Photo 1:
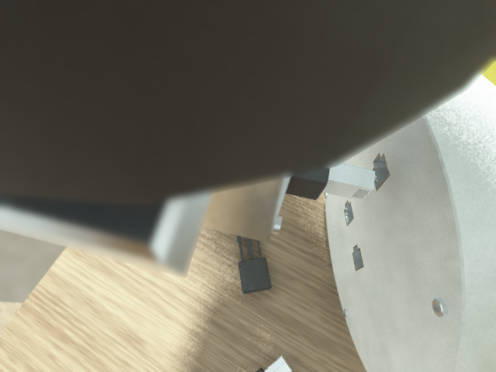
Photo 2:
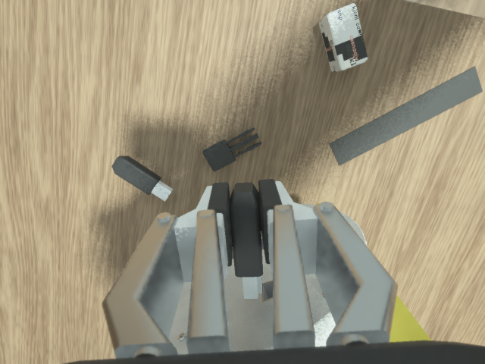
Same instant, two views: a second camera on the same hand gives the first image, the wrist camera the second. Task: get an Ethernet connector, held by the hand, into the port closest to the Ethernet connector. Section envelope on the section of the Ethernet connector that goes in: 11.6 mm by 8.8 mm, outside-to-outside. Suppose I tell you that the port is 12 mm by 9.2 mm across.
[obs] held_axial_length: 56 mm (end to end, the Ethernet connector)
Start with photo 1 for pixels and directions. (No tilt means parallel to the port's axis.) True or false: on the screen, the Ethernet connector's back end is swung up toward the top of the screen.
True
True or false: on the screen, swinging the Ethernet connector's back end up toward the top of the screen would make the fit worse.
True
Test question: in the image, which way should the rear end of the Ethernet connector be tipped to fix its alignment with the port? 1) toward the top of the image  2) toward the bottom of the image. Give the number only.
2
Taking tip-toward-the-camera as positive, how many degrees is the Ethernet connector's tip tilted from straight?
3 degrees
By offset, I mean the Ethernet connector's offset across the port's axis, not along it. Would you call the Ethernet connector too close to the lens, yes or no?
Yes
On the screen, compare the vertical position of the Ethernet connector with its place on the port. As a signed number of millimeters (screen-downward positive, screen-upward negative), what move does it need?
-5 mm
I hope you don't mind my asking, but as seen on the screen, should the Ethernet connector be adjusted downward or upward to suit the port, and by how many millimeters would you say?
Upward, 5 mm
